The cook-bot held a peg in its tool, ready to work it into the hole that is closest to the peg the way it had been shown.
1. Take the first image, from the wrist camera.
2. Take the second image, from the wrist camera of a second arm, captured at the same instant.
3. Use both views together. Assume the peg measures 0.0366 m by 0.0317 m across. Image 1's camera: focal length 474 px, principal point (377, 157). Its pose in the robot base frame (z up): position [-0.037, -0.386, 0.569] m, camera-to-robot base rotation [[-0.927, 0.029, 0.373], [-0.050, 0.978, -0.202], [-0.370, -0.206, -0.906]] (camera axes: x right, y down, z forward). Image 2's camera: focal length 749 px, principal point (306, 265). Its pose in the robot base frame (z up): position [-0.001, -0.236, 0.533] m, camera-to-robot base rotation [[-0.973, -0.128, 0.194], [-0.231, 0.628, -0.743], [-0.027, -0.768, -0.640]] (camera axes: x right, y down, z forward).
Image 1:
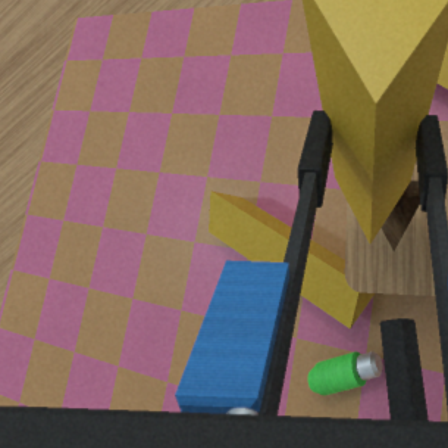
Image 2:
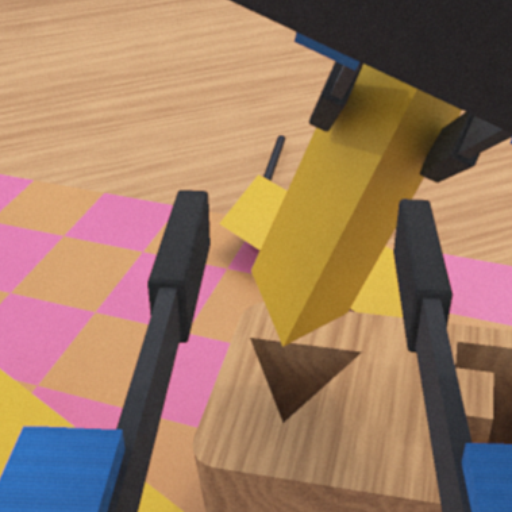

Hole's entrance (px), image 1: (394, 204)
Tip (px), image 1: (372, 200)
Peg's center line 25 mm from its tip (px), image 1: (372, 183)
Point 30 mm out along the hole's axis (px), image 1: (373, 197)
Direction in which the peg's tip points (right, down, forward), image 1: [-0.02, 0.37, 0.93]
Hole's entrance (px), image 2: (298, 369)
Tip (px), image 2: (294, 309)
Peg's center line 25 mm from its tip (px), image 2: (324, 251)
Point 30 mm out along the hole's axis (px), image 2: (295, 308)
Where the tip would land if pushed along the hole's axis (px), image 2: (297, 372)
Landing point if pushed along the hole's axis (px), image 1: (394, 207)

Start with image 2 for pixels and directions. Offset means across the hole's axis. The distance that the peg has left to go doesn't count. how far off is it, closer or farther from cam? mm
closer, 1.8 mm

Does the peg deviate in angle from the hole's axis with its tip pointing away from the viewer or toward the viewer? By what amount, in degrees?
4 degrees toward

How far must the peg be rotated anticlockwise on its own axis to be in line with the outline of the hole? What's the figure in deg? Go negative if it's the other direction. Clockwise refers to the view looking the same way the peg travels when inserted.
-1

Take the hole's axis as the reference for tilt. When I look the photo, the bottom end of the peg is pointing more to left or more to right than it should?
left

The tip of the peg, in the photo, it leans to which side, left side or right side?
left

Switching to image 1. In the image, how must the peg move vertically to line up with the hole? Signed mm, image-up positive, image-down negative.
+1.7 mm

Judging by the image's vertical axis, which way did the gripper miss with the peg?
Down

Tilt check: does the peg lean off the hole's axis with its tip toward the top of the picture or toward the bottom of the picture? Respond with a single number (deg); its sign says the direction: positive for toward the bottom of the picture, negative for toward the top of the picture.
16
